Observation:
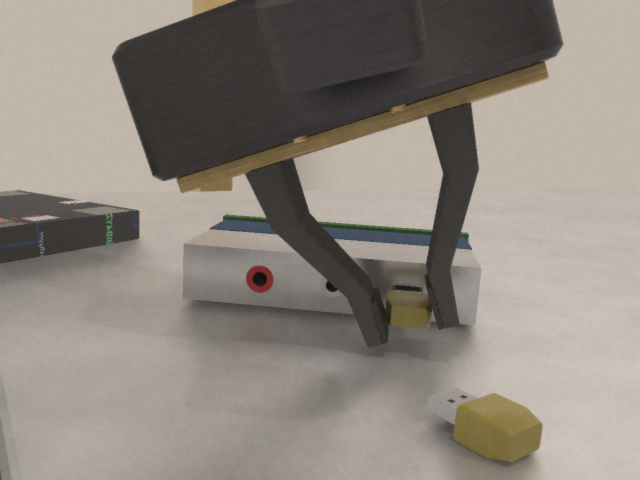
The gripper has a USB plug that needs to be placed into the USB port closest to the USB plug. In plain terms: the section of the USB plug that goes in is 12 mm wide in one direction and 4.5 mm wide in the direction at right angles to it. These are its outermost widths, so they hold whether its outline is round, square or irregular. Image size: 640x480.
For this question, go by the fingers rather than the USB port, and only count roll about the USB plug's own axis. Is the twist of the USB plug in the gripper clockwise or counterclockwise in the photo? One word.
clockwise
